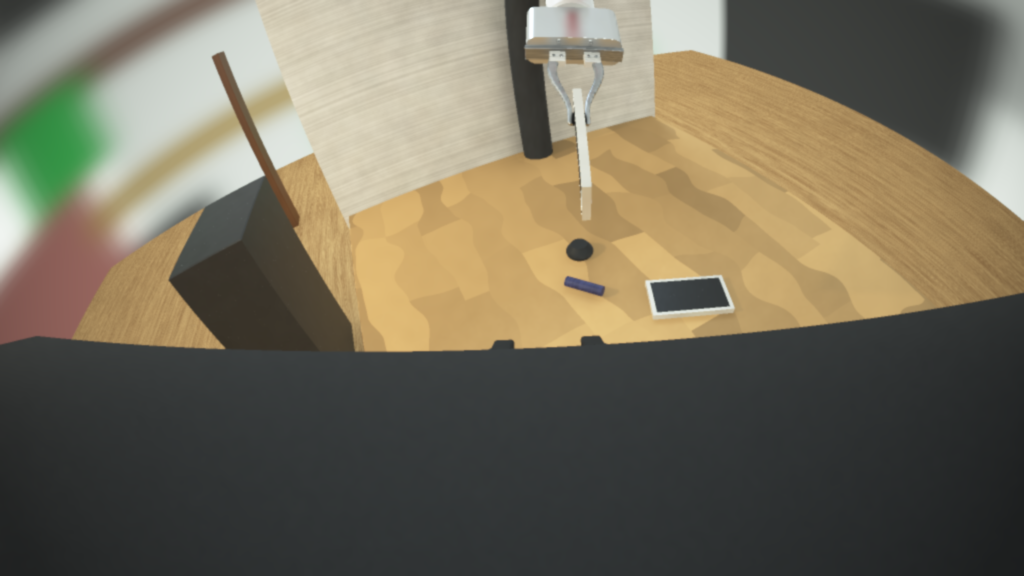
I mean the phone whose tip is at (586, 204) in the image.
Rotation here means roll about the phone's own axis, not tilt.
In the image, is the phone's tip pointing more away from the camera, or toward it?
Toward
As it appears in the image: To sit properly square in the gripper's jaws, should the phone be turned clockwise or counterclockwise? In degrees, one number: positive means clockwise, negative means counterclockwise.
5
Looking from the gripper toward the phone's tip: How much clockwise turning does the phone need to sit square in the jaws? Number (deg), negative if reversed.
-5
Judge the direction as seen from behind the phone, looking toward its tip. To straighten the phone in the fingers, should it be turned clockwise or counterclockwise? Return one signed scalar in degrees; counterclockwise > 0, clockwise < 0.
5
